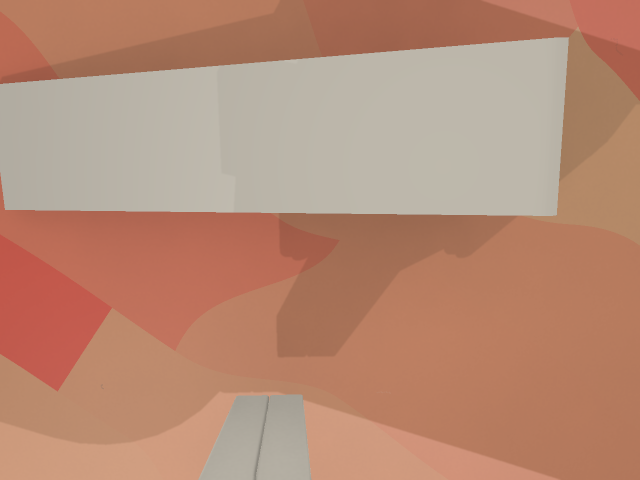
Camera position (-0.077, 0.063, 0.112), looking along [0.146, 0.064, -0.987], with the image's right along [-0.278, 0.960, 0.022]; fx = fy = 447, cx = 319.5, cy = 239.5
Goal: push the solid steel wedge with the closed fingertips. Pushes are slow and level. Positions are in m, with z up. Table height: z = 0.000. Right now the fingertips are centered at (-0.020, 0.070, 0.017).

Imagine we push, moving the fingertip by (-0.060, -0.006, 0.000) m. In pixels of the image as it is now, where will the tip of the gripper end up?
(315, 154)

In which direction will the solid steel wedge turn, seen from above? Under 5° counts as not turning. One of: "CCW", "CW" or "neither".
neither
